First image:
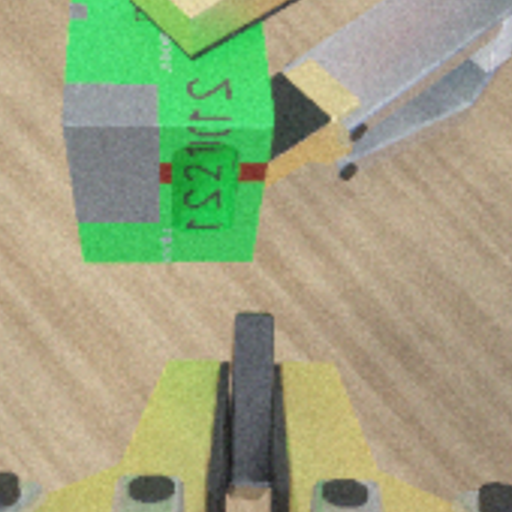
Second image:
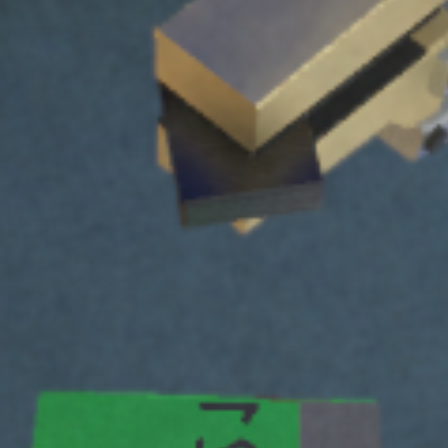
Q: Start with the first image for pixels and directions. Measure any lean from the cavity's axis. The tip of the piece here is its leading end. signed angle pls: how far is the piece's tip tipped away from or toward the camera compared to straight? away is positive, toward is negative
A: -11.8°

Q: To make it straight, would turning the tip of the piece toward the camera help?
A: No

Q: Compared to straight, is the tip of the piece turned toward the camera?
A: Yes

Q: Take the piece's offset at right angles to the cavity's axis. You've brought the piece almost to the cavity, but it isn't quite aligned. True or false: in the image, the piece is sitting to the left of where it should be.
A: False

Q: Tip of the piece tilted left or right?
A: Right

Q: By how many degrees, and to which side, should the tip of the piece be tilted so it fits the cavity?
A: 5.2° to the left

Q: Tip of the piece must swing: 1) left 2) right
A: 1
